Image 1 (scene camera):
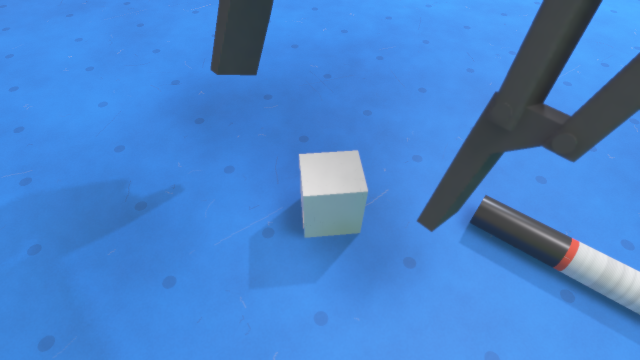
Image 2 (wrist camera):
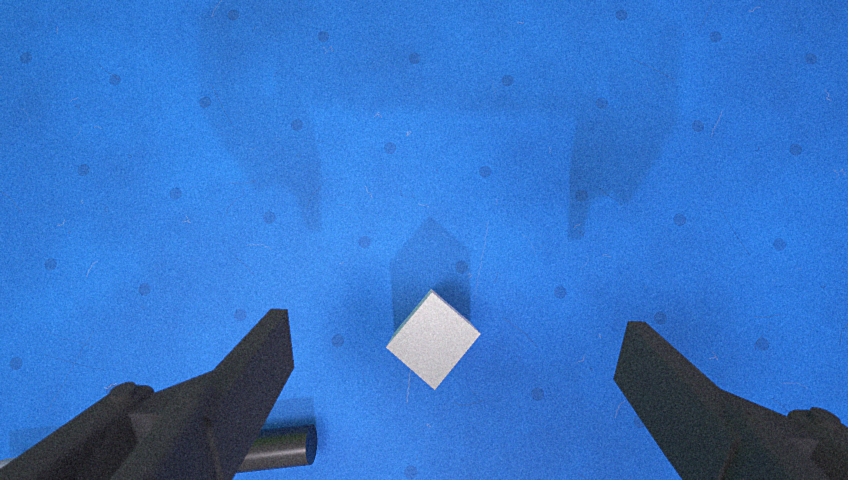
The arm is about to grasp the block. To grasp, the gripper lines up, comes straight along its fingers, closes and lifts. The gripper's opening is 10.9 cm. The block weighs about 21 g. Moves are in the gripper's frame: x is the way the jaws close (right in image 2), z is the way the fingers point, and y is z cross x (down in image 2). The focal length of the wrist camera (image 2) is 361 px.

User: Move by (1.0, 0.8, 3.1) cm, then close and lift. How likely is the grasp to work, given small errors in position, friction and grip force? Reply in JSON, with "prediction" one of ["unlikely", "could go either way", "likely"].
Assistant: {"prediction": "likely"}
